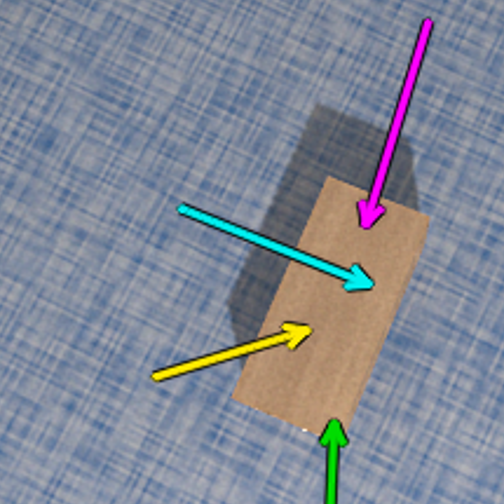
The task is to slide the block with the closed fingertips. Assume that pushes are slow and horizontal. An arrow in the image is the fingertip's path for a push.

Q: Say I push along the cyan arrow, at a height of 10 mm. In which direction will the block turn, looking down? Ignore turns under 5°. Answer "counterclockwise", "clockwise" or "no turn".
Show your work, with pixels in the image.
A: The push goes from (181, 208) to (368, 284).
In the image, it goes mostly right.
The center of mass is at (334, 315).
The push's line passes above the center of mass.
Pushing right, above the center of mass, turns it clockwise.
Answer: clockwise
